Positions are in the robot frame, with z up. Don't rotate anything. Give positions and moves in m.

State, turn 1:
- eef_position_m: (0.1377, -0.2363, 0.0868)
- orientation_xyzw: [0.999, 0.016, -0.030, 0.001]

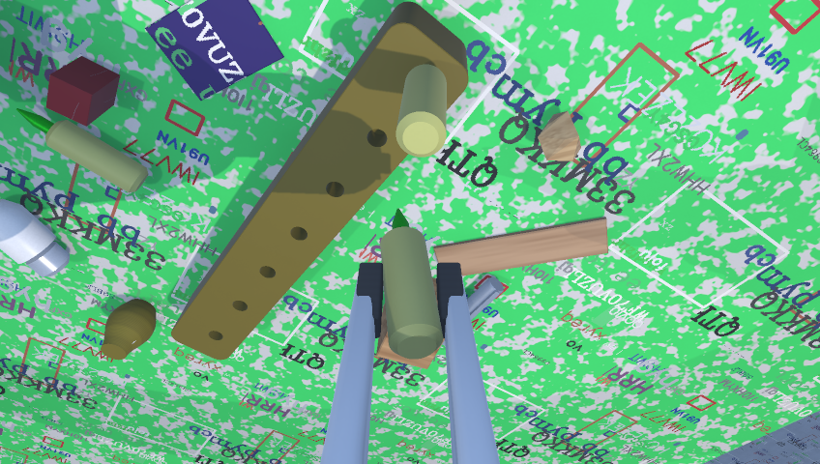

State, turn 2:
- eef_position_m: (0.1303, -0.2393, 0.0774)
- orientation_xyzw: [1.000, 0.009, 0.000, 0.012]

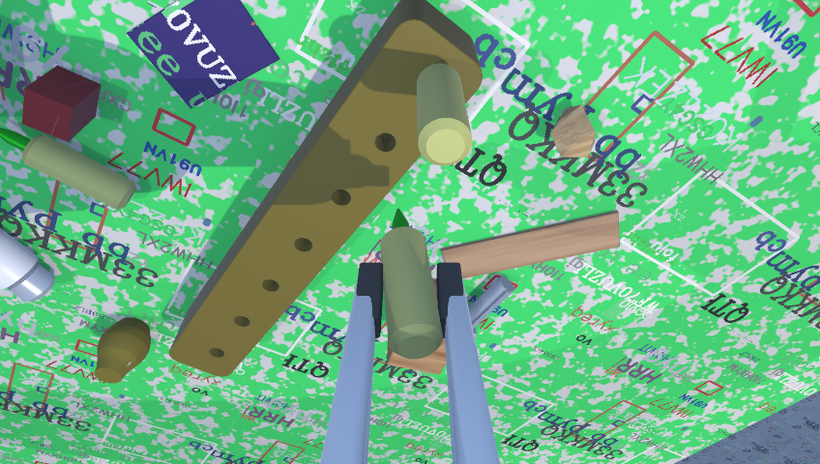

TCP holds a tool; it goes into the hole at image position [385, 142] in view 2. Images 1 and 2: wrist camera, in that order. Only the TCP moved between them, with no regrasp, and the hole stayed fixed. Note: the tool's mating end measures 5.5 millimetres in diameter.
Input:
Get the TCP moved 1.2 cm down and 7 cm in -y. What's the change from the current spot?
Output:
(0.0000, -0.0700, -0.0120)

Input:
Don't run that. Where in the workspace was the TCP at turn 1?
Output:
(0.1377, -0.2363, 0.0868)

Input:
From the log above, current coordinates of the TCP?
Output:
(0.1303, -0.2393, 0.0774)

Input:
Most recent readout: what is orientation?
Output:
[1.000, 0.009, 0.000, 0.012]

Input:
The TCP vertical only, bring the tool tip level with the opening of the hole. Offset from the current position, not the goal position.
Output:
(0.0000, 0.0000, -0.0231)
